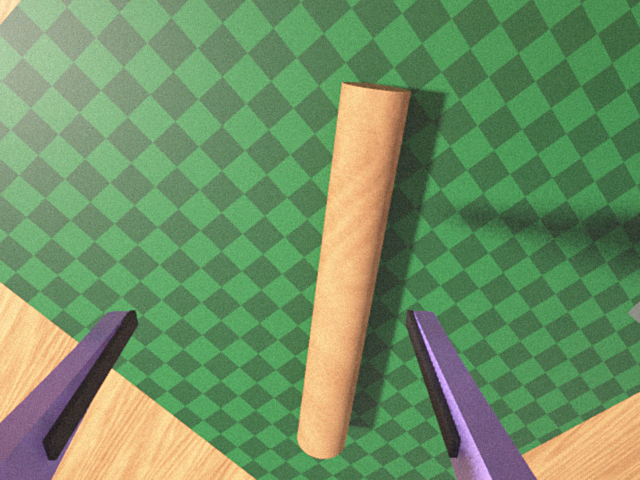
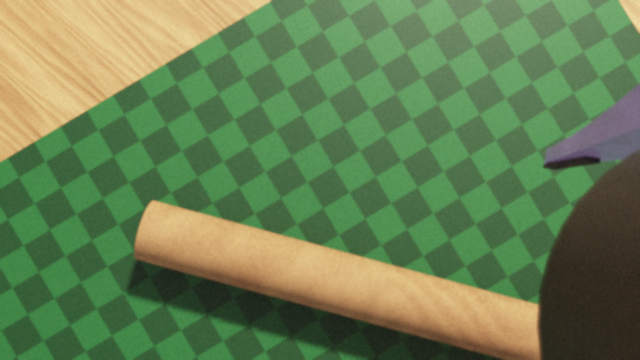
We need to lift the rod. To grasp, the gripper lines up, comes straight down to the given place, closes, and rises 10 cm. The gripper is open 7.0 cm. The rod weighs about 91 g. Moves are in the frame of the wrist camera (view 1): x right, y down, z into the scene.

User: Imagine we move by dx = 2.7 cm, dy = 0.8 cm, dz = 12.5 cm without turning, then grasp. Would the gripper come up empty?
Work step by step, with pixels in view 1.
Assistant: Open fingertips: (282, 292) and (411, 292)
Their height above the table: 1.3 cm
Way in: clear.
The fingers overlap it by 1.7 cm from their tips.
Width at the pads: 3.0 cm
Once gripped, the pads press on it about 5° from head-on.
Weight: about 91 g
Center of mass: (344, 293), 0.2 cm horizontally from the middle of where it's gripped
The pads can hold that.
Answer: No.

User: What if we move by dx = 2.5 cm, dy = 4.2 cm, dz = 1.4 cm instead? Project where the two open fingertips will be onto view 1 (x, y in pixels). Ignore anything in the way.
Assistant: (243, 450) and (481, 449)

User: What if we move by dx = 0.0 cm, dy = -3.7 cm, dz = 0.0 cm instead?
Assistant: (137, 173) and (406, 175)

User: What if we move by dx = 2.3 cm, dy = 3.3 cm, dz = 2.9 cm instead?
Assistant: (244, 403) and (458, 402)
